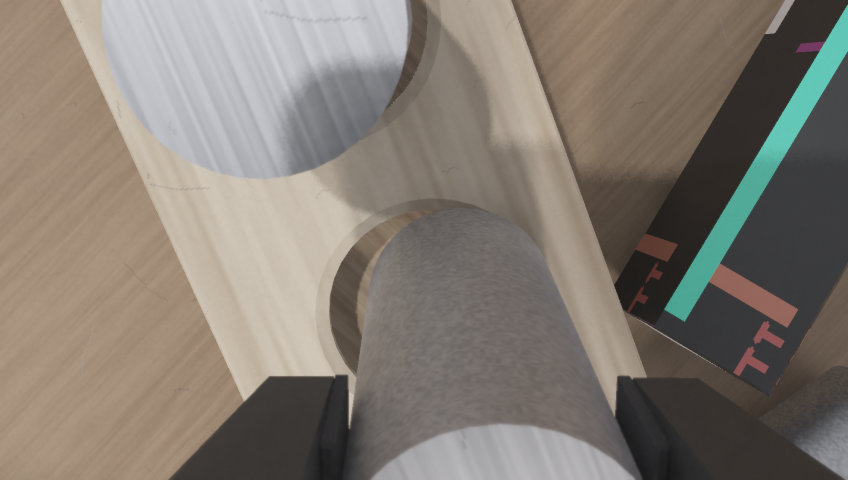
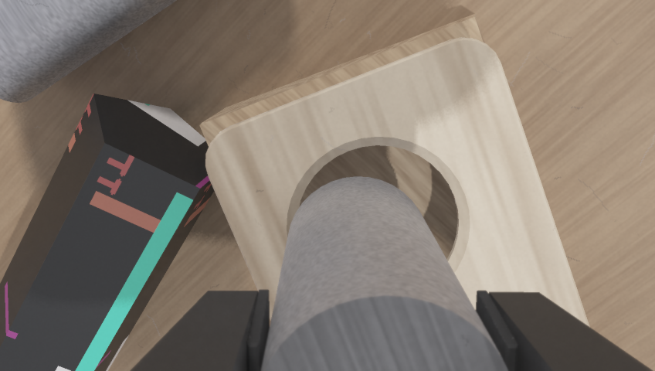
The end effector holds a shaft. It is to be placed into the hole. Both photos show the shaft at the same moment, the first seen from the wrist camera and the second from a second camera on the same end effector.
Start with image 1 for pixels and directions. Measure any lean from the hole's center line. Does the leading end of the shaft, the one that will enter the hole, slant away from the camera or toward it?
toward

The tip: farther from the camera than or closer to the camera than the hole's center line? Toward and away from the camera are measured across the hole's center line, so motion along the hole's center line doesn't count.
closer

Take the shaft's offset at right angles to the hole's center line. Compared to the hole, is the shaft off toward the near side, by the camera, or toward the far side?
Toward the near side, 3.0 mm.

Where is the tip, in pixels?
[460, 297]

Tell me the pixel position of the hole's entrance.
[433, 314]

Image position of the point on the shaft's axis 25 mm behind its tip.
[469, 359]

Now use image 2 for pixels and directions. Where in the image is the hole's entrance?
[378, 227]

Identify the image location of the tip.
[357, 246]

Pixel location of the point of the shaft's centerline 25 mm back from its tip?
[363, 284]

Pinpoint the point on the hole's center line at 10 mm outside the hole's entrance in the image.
[381, 242]

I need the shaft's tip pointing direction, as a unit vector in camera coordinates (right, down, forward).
[0.00, -0.18, 0.98]

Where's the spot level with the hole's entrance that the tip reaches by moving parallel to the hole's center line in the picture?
[357, 243]

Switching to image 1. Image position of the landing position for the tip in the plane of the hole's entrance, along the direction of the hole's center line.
[460, 293]
